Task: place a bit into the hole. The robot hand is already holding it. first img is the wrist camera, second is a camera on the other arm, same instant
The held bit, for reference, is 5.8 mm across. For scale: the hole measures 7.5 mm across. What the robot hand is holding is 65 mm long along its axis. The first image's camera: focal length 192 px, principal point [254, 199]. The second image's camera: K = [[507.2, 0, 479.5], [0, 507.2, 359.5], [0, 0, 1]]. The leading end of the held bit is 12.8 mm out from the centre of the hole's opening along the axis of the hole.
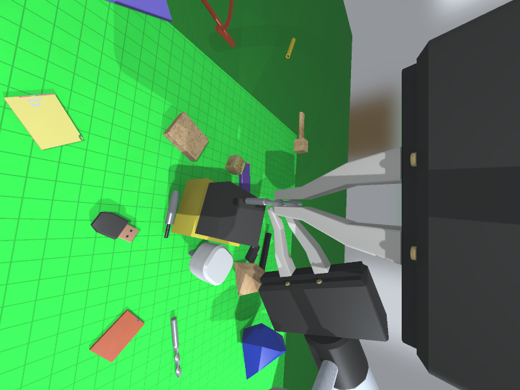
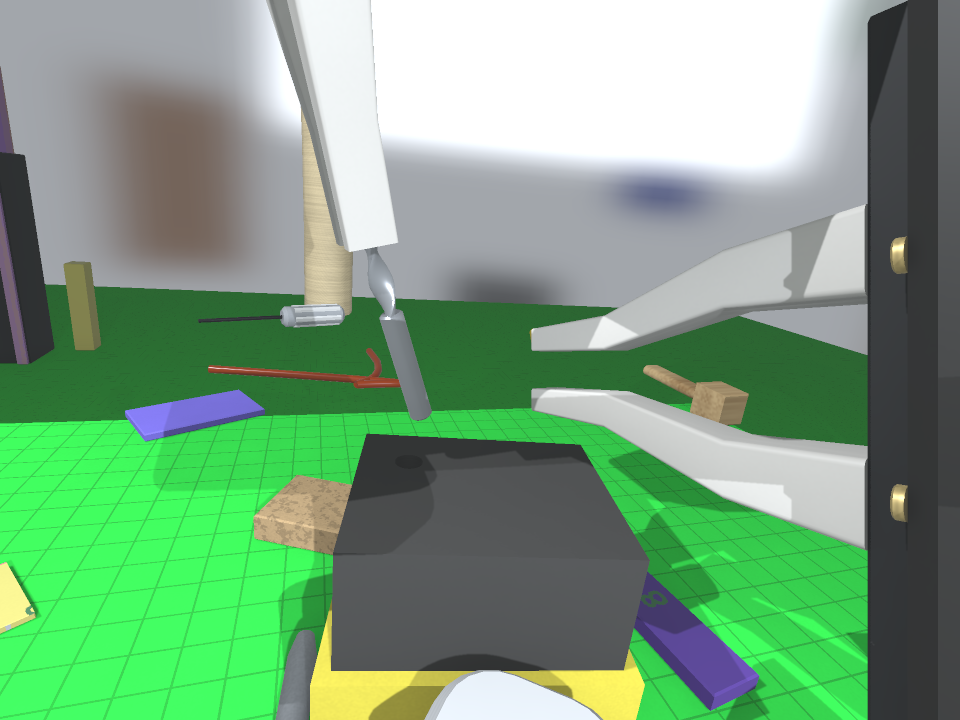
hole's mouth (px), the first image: [235, 201]
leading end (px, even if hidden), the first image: [247, 200]
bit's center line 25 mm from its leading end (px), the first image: [263, 201]
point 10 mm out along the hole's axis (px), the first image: [243, 201]
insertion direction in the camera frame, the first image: [-0.80, -0.01, 0.61]
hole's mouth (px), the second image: [408, 461]
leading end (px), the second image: [421, 415]
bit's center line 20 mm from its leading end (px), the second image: [400, 347]
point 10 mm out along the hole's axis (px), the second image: [411, 427]
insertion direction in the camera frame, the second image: [-0.10, 0.95, 0.29]
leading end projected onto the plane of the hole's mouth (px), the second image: [418, 459]
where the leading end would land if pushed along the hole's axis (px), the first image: [237, 200]
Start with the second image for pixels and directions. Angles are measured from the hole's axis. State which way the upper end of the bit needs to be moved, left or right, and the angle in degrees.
Right, 18 degrees
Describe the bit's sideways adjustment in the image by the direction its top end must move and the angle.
Right, 18°
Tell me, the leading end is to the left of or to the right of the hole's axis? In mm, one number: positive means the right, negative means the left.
2.5
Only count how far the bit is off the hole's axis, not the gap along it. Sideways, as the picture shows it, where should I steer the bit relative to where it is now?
Further left
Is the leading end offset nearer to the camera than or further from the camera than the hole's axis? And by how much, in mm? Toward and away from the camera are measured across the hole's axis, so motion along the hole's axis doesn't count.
further, 1.5 mm
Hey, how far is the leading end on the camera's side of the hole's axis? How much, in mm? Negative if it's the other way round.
-1.5
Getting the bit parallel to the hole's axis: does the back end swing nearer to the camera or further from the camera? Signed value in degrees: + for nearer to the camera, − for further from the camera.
-7
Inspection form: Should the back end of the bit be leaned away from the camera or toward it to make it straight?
The back end should be leaned 7° away from the camera.
